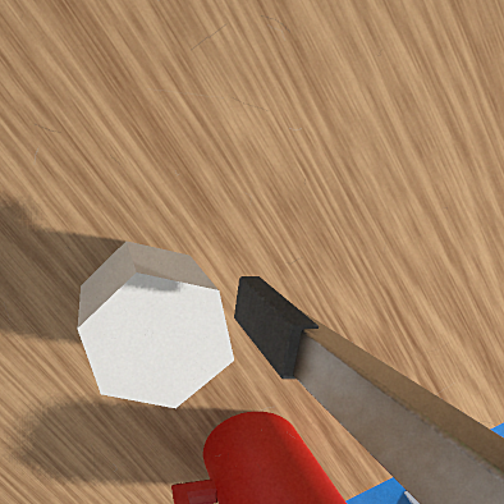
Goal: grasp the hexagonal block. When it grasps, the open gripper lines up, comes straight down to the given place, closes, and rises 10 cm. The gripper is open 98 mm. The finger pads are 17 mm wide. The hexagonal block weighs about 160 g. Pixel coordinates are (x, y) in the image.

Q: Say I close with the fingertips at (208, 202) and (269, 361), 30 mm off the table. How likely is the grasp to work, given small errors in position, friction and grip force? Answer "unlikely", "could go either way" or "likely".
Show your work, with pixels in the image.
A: Way in: clear.
Between the pads: nothing. They close 5 mm to the side of it.
Answer: unlikely
